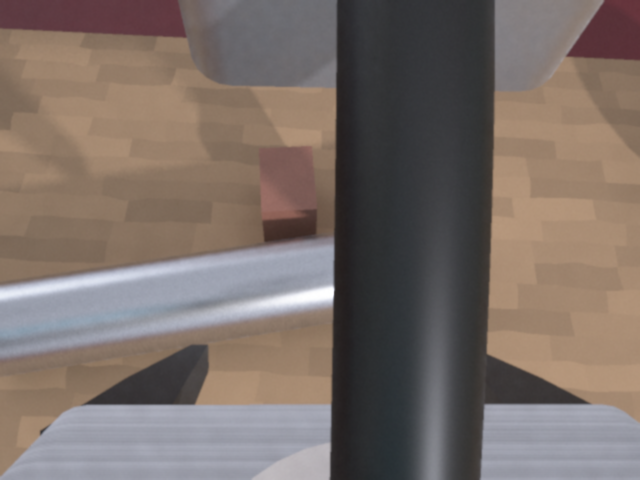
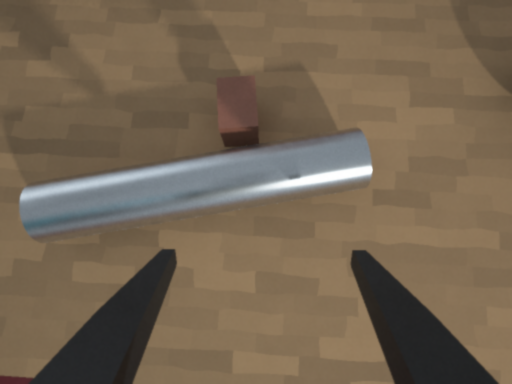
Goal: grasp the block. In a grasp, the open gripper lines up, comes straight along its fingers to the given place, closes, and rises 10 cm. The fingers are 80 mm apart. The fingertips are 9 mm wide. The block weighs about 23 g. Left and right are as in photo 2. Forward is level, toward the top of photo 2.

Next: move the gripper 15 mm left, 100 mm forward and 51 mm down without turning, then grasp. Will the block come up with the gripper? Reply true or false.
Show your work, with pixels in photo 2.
Open fingertips: [179, 104] and [299, 103]
Their height above the table: 11 mm
Way in: clear.
The fingers overlap it by 30 mm from their tips.
Width at the pads: 24 mm
Once gripped, the pads press on it head-on.
Weight: about 23 g
Center of mass: [238, 113]
The pads can hold that.
Answer: true

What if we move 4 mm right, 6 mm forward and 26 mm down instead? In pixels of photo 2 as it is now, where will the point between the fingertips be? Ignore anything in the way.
[271, 244]

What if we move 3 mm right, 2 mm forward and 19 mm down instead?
[269, 253]

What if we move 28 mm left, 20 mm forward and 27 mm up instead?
[191, 203]

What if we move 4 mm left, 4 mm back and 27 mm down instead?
[256, 263]

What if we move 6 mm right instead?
[277, 256]

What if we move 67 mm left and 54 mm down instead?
[154, 257]

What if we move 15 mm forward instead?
[263, 223]

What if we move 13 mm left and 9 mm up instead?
[232, 256]
